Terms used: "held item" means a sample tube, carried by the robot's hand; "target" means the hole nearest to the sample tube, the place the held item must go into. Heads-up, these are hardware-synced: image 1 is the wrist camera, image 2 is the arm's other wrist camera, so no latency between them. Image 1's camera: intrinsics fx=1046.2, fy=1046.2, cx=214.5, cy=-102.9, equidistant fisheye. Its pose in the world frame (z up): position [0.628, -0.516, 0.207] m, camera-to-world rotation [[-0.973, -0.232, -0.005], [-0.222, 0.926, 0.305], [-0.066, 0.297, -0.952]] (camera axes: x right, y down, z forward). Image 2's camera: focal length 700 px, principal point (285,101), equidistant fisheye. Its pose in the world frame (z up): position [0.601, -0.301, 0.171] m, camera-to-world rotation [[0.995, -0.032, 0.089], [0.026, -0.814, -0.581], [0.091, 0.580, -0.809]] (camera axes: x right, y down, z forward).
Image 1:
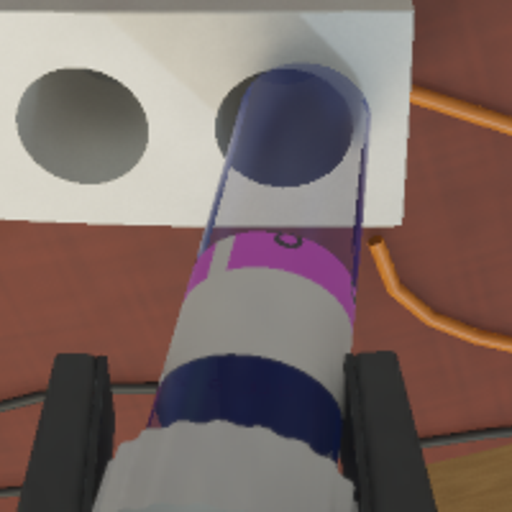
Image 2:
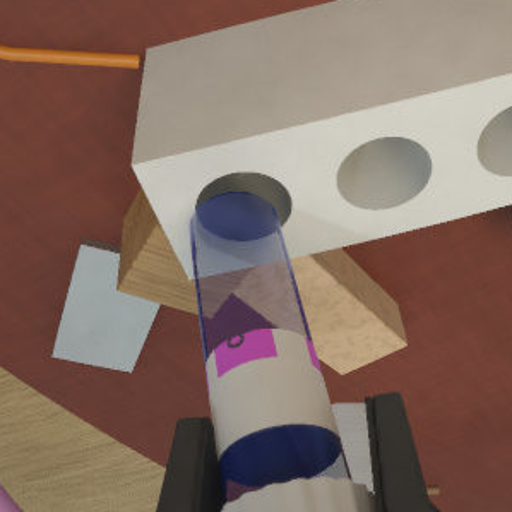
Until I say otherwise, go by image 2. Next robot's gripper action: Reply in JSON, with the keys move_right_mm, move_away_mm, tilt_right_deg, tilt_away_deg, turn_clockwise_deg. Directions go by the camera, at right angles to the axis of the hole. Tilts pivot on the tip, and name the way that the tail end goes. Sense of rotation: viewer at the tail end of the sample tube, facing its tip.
{"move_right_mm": 2.9, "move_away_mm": -4.4, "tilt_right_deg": -5, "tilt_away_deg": 5, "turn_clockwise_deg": 0}
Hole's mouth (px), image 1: (283,130)
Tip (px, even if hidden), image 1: (305,116)
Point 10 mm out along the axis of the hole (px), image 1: (283,159)
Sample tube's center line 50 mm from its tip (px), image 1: (268,313)
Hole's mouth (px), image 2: (244,208)
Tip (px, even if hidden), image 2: (233,225)
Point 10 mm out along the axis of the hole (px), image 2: (245,236)
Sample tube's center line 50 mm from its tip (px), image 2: (264,379)
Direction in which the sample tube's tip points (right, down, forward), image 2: [-0.18, -0.50, 0.85]
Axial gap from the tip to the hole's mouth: 0.001 m
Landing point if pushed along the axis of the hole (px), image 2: (233,220)
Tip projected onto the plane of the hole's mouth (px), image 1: (305,112)
